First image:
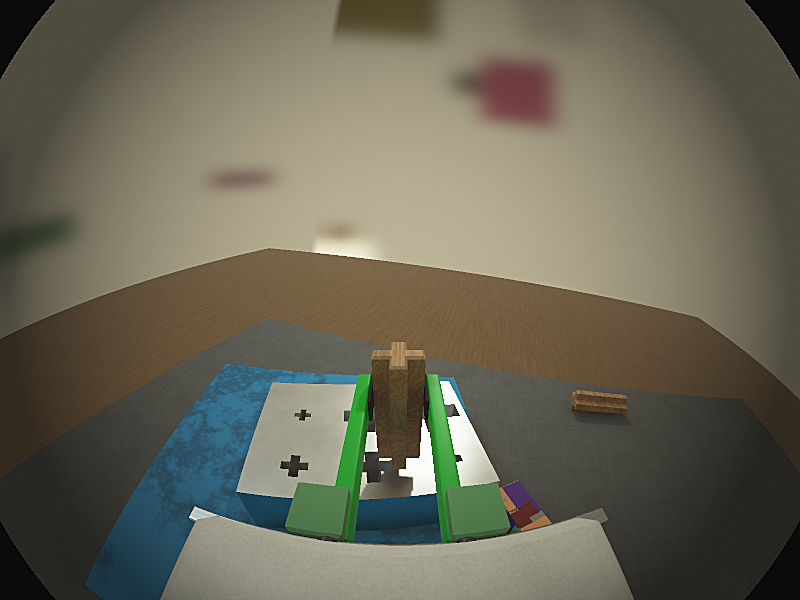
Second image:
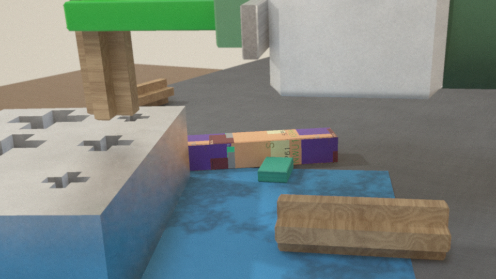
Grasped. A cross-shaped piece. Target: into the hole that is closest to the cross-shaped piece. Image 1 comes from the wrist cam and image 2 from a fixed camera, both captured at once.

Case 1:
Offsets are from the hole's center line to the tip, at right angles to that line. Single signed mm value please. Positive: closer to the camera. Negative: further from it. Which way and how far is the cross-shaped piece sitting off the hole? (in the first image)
-2.5
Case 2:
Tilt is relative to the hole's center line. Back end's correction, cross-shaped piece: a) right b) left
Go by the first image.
a
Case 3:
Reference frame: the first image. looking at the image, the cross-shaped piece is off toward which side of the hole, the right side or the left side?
the right side
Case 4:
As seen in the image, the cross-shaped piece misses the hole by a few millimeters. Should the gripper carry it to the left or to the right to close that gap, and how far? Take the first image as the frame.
To the left, 16.2 mm
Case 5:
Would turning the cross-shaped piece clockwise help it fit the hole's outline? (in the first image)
No.
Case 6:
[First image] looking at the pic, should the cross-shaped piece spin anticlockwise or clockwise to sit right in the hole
anticlockwise
